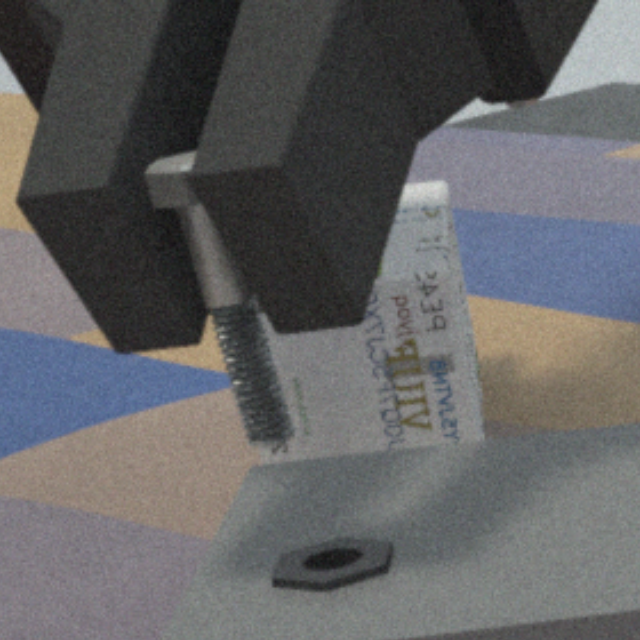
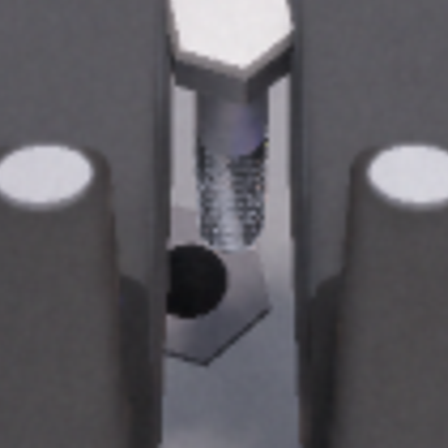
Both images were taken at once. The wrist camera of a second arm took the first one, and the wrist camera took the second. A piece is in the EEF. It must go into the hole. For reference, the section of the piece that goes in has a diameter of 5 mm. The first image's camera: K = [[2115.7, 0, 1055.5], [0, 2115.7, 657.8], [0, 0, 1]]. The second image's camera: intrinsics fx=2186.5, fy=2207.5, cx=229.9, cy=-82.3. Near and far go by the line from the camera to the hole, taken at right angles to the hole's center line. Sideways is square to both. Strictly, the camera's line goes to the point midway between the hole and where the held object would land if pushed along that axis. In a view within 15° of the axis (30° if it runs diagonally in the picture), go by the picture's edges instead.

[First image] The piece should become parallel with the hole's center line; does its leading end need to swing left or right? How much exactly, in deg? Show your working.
Leading end at (272, 439)
20 mm back along its center line: (215, 248)
If it were straight, that would be at (228, 247)
The difference has a component of 13.5 px left
At about 10.74 px/mm, that's 13.5 / 10.74 = 1.3 mm
Its rear end leans asin(1.3 / 20) = 4° that way, so its leading end points right
So: Left, 4 deg

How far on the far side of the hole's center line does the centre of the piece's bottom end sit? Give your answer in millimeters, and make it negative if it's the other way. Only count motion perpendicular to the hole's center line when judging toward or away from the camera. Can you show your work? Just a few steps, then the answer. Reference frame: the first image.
The first image: leading end at (272, 439), hole at (332, 559)
The second image: leading end at (231, 224), hole at (188, 281)
Let g be the gap along the axis, d the offset away from the first image's camera, and s the offset to the right in the first image
s ≈ -3.2 mm
In the first image it looks 13.1 mm out along the axis: 0.94 g + 0.34 d = 13.1
In the second image it looks 3.3 mm out along the axis: 0.42 g - 0.89 d - 0.19 s = 3.3
Solving: g = 12.8 mm, d = 3.0 mm
So: +3.0
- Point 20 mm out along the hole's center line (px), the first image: (292, 374)
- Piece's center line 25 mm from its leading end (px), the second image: (231, 45)
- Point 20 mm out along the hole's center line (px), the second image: (164, 160)
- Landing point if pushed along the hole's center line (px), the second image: (242, 298)
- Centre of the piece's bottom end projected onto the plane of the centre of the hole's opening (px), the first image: (298, 555)
